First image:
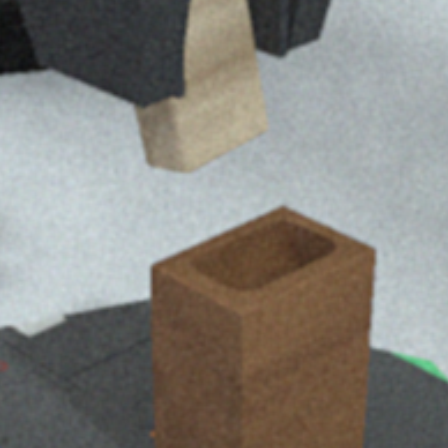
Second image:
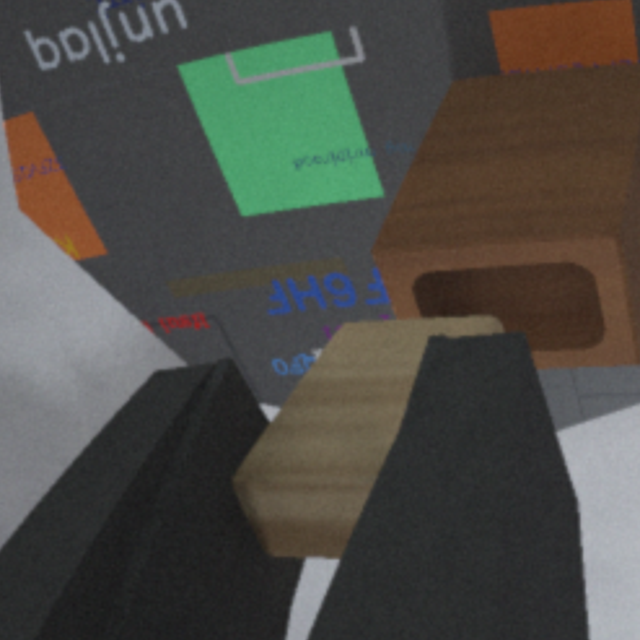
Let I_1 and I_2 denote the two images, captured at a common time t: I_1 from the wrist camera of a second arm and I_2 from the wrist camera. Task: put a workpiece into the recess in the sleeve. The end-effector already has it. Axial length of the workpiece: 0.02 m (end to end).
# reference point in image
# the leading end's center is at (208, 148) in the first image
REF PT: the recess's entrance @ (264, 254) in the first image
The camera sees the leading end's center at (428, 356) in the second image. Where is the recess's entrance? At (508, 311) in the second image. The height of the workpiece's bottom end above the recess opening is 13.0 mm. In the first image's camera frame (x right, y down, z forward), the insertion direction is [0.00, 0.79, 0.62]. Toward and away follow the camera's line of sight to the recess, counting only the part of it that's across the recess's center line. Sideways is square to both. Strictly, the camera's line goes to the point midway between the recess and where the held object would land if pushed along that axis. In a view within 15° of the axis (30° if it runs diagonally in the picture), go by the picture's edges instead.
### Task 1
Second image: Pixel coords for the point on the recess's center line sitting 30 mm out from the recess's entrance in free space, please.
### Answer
(443, 576)

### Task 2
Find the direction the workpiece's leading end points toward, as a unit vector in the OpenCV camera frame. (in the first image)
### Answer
[0.19, 0.82, 0.54]

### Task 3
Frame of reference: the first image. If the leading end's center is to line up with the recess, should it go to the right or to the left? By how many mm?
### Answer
6.9 mm right

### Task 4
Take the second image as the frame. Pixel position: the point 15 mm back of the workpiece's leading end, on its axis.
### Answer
(357, 474)

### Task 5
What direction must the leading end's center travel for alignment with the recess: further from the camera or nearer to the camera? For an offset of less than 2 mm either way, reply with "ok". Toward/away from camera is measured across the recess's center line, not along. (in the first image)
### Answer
Nearer

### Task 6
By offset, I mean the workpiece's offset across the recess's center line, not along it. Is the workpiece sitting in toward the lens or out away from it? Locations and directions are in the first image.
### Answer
out

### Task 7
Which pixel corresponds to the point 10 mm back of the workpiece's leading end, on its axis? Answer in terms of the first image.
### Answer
(192, 68)

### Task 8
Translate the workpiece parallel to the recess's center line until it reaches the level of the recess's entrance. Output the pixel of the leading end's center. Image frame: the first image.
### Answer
(209, 243)

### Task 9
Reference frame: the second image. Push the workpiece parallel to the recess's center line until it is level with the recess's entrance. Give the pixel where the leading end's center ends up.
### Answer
(461, 257)

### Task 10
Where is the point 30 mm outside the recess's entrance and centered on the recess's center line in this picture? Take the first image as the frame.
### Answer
(268, 18)

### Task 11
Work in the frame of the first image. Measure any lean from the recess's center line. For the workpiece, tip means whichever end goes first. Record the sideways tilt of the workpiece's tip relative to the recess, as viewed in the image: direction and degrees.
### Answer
Right, 10.9°

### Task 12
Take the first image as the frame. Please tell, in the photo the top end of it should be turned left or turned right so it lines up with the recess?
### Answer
right

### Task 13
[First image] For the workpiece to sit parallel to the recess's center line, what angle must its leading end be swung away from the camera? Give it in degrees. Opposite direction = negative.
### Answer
4.5

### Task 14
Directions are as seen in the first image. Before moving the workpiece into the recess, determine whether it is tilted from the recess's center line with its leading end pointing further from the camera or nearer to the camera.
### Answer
Nearer

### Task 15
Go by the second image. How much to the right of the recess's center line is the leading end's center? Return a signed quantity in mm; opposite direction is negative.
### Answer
-5.8

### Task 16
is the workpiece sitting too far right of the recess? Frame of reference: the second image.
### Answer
no
